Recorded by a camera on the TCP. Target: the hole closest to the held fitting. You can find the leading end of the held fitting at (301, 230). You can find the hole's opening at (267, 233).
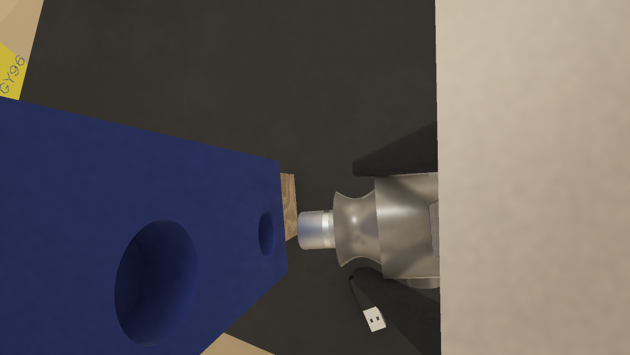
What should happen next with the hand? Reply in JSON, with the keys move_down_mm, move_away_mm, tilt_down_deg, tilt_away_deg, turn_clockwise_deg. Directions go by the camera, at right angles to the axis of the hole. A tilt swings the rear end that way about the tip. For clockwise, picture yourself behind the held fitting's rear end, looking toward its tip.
{"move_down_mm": 0.4, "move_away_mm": -5.3, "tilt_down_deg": 0, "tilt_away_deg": 0, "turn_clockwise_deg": 0}

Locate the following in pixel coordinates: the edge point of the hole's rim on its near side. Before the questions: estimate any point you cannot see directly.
(259, 234)

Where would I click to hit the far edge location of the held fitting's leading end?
(306, 230)

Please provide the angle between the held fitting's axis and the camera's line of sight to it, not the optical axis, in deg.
75°

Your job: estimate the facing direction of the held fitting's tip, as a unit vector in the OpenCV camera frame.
[-0.97, 0.09, 0.20]

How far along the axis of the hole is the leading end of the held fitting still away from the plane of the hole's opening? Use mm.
7.6 mm

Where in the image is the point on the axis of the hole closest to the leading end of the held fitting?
(296, 232)

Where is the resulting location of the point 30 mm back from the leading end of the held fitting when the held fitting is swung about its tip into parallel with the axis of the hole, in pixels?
(418, 223)

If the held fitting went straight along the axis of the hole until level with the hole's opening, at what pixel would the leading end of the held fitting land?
(274, 232)
